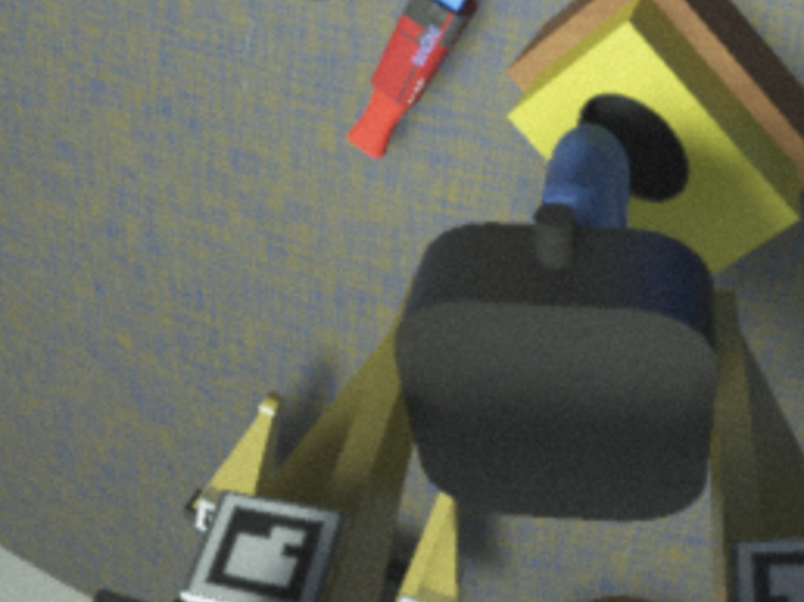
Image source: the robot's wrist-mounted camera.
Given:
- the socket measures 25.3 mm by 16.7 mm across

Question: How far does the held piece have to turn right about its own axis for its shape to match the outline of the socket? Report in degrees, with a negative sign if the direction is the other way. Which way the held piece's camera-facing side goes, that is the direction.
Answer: -42.4
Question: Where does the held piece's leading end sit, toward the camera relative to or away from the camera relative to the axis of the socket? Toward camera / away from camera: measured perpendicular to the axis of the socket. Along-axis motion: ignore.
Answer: away
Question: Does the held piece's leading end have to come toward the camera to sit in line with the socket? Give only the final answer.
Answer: yes
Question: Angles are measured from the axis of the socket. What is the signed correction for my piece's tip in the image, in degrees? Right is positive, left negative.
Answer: 9.4°
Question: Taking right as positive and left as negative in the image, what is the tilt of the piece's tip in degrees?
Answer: -9.4°
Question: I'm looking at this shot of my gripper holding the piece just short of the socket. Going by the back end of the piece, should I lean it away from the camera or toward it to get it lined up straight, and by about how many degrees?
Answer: Toward the camera, 5.9°
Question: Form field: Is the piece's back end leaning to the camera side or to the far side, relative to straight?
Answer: The back end leans 5.9° to the far side.
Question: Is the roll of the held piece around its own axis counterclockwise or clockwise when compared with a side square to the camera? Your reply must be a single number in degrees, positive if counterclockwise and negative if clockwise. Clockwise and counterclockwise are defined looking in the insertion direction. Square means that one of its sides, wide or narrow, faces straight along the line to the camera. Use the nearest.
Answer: 6.7
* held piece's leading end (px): (589, 173)
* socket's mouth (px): (633, 148)
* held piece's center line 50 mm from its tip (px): (566, 359)
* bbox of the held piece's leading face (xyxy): [550, 124, 628, 219]
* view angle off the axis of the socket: 27.3°
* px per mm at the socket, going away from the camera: 4.5
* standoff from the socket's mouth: 2 mm
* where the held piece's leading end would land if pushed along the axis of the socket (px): (591, 168)
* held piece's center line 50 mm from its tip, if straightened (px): (524, 320)
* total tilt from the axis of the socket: 11.1°
